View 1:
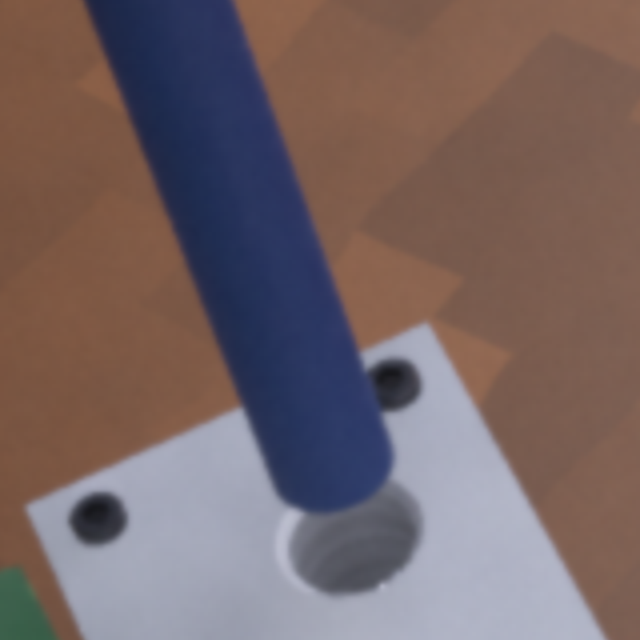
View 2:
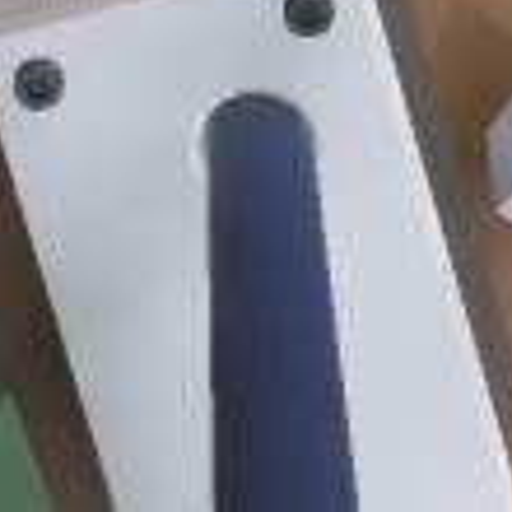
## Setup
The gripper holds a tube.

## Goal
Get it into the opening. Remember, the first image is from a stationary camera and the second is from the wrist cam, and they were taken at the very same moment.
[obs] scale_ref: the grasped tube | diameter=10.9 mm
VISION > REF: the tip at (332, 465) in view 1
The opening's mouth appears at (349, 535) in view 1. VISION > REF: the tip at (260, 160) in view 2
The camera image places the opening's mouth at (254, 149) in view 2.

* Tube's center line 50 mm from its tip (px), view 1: (177, 50)
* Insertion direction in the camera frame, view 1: [0.33, 0.61, 0.72]
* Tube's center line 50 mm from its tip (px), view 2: (279, 417)
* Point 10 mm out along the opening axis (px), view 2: (257, 197)
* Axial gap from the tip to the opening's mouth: 0.0070 m
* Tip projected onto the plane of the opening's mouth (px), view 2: (258, 128)
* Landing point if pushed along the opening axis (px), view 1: (351, 513)

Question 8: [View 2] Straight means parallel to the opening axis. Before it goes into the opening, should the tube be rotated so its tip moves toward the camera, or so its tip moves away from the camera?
It should be rotated so its tip moves toward the camera.

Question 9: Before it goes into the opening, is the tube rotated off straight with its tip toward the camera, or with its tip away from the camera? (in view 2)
It's rotated with its tip away from the camera.

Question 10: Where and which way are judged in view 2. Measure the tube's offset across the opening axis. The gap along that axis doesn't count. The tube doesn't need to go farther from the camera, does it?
Yes, it does.

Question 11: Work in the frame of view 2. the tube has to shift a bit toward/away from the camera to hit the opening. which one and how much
away, 2.3 mm
